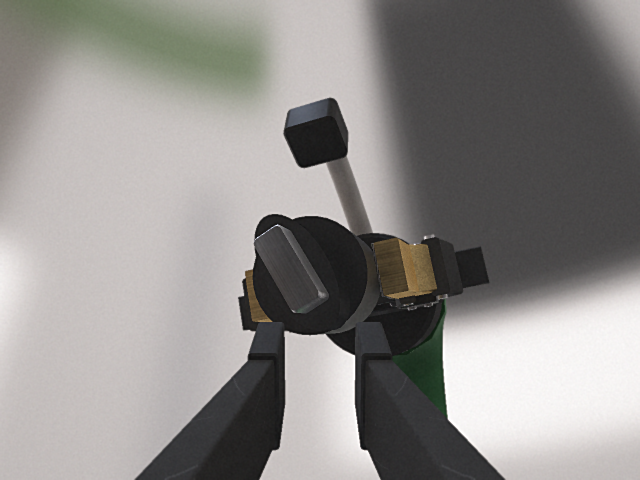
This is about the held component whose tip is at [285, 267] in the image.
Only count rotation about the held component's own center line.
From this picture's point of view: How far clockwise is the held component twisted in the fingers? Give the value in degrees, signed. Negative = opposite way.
-21
